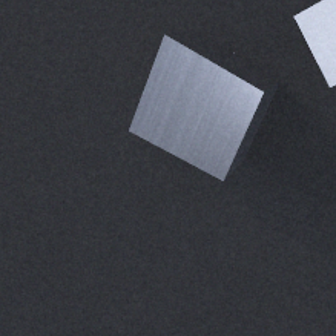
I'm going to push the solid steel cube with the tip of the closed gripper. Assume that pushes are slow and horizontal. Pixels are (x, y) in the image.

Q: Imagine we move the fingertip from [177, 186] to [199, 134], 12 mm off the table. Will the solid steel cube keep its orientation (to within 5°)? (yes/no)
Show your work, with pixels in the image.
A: In the image, it goes mostly up.
The center of mass is at [209, 104]. Projected to the push's height, it's at [213, 101].
The push's line passes through the center of mass.
Pushing up, through the center of mass, slides it with almost no turn.
Answer: yes
